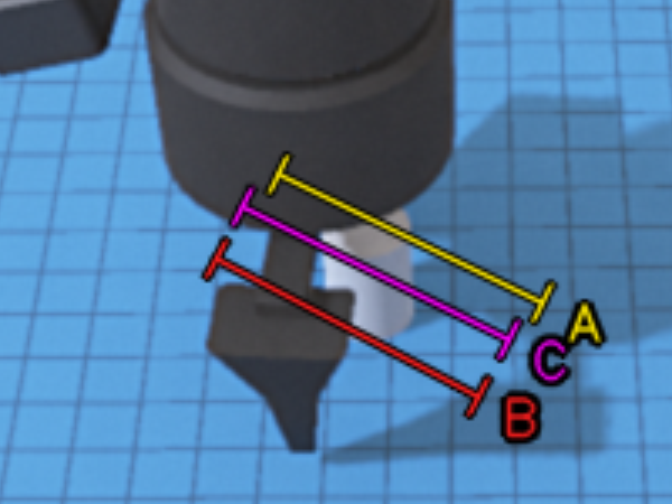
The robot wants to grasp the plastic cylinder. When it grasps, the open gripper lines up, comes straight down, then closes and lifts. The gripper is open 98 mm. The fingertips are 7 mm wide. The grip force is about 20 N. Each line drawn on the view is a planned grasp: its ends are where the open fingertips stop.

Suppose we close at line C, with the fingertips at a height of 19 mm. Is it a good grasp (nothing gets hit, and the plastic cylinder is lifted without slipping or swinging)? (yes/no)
yes
